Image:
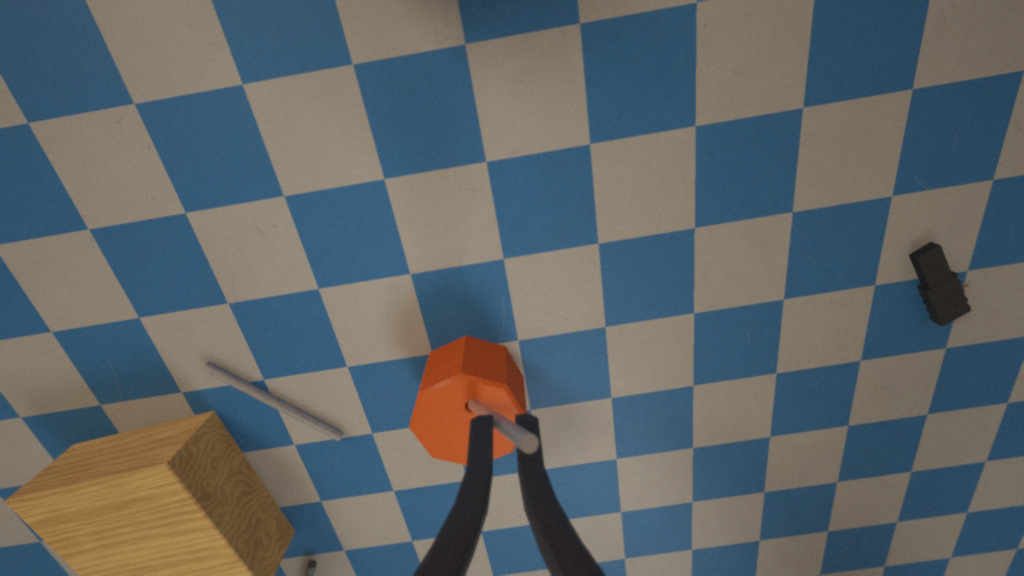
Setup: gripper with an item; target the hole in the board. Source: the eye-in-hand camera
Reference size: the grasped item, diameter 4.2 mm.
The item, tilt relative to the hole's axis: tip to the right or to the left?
Left
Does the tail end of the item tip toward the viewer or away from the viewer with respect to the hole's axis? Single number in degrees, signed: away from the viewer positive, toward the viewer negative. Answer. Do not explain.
-31
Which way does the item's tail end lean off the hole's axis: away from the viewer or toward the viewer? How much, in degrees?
31° toward
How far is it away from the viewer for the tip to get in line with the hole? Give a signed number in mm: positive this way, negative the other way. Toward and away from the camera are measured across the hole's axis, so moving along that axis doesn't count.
+2.0
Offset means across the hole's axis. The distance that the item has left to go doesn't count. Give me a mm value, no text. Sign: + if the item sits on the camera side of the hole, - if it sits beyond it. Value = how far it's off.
2.0
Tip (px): [473, 404]
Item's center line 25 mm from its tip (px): [490, 416]
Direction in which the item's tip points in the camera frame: [-0.28, 0.12, 0.95]
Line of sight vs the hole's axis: 39°
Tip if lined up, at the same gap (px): [472, 409]
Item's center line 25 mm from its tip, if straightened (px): [469, 459]
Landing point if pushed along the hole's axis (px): [473, 402]
